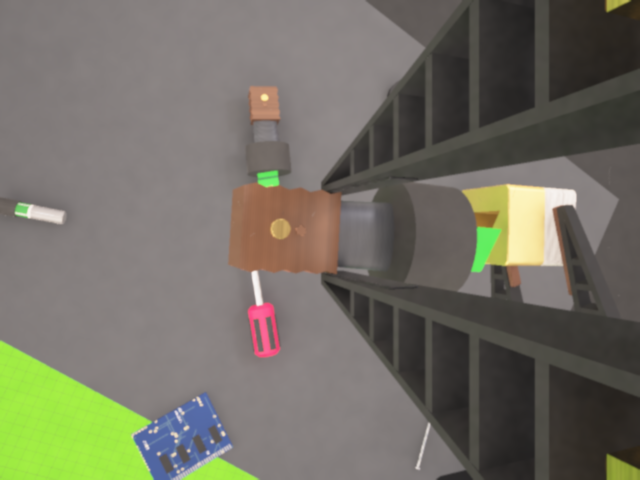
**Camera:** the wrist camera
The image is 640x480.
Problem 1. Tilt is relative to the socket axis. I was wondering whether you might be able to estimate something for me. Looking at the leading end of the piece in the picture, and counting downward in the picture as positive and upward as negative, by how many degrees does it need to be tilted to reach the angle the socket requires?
-2°
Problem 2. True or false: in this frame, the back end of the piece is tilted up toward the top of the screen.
True
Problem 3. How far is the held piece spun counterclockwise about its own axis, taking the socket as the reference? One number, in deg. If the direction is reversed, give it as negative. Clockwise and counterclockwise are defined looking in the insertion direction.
0
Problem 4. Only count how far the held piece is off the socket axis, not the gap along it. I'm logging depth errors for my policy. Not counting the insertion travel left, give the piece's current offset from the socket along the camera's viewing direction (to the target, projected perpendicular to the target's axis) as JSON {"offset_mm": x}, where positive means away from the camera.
{"offset_mm": -12.0}
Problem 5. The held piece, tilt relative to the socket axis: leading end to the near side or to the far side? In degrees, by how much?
2° to the far side
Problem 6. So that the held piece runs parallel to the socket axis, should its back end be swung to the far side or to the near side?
Far side
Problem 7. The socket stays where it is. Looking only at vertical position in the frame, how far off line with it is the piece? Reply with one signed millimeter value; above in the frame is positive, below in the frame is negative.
-7.0 mm
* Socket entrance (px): [481, 225]
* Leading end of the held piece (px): [482, 243]
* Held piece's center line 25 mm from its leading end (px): [428, 239]
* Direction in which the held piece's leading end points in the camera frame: [0.91, 0.06, 0.40]
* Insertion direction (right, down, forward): [0.93, 0.02, 0.37]
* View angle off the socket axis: 48°
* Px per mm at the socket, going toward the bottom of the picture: 2.5
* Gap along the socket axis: 10.3 mm
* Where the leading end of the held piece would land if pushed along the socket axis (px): [503, 243]
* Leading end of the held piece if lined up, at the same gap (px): [461, 224]
